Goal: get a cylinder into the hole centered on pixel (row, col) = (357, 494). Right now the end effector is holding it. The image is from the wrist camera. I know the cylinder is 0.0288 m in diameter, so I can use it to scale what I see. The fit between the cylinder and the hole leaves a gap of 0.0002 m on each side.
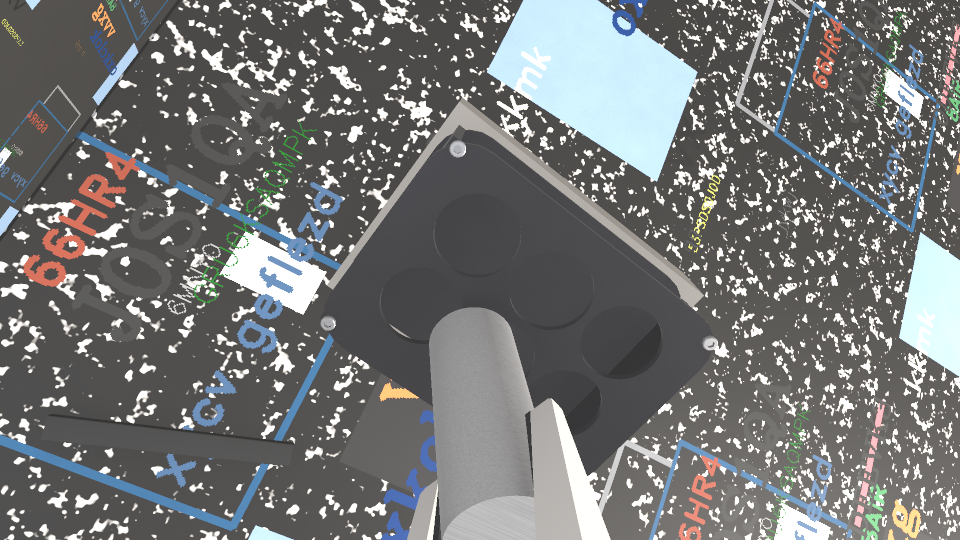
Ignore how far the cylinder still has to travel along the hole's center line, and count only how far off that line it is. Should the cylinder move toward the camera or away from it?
away
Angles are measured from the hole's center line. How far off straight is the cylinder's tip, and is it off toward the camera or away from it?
8.8°, toward the camera
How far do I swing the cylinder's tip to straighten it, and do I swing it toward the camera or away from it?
8.8°, away from the camera
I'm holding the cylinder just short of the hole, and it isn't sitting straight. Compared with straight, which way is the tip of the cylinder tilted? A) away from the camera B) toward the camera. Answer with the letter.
B
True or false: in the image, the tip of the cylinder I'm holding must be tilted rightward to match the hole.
True
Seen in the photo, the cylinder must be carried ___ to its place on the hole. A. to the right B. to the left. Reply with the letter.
A
